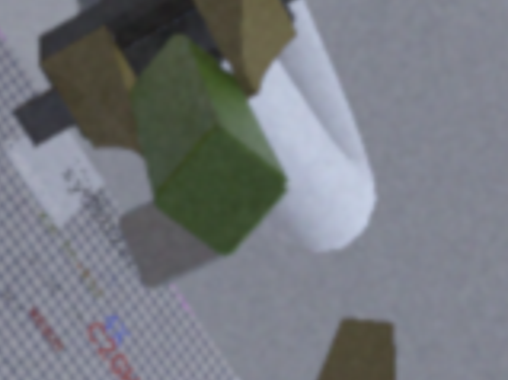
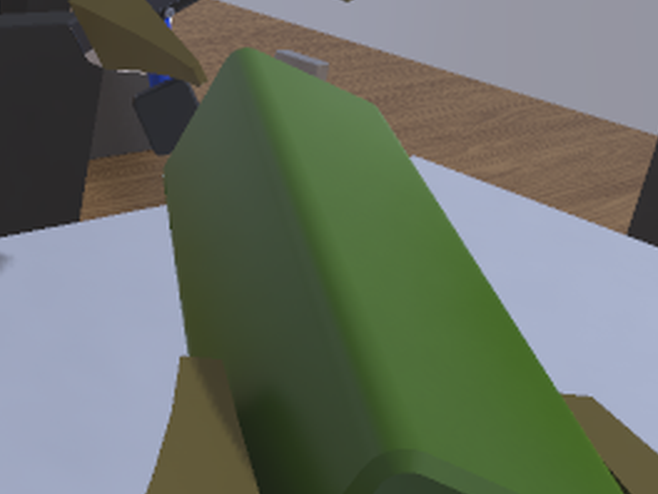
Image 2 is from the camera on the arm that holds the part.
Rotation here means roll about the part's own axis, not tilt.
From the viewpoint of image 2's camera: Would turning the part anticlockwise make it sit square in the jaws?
yes
